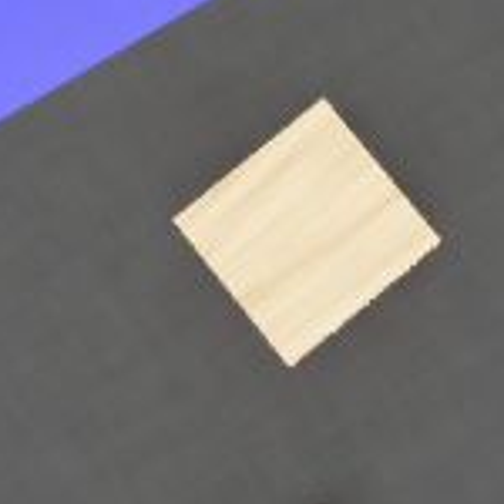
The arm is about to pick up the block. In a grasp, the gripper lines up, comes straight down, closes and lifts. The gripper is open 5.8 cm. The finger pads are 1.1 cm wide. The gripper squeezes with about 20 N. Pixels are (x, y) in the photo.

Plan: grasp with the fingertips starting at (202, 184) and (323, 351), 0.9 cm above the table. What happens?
It's held firmly, and lifts cleanly.
